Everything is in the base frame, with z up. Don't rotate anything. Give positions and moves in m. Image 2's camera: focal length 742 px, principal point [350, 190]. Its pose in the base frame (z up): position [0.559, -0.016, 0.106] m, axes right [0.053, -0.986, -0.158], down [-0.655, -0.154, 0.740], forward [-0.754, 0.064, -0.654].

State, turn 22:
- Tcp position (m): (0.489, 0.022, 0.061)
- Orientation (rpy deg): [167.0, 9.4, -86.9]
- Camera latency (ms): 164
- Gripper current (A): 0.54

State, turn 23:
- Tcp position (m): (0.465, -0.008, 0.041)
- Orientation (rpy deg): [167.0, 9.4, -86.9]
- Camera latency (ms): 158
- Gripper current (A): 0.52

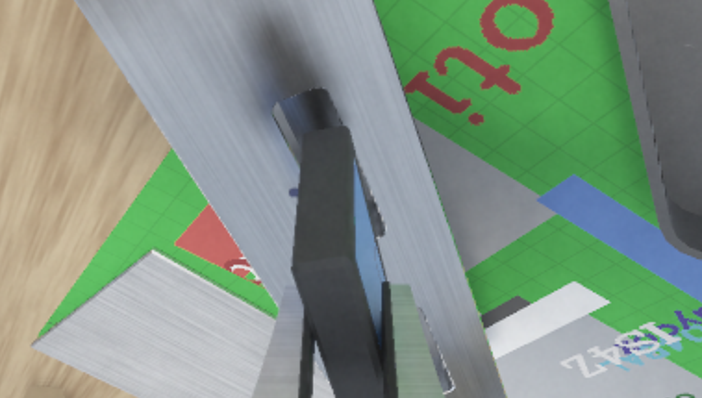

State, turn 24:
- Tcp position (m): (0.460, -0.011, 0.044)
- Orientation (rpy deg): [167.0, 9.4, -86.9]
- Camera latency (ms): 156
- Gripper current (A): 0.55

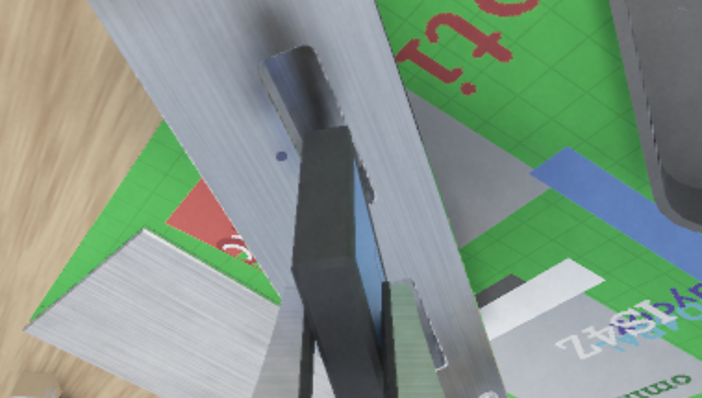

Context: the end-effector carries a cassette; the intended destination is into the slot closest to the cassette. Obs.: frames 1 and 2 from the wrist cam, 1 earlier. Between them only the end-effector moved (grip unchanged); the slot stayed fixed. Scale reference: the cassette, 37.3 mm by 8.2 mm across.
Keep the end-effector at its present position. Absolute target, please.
(0.460, -0.011, 0.044)
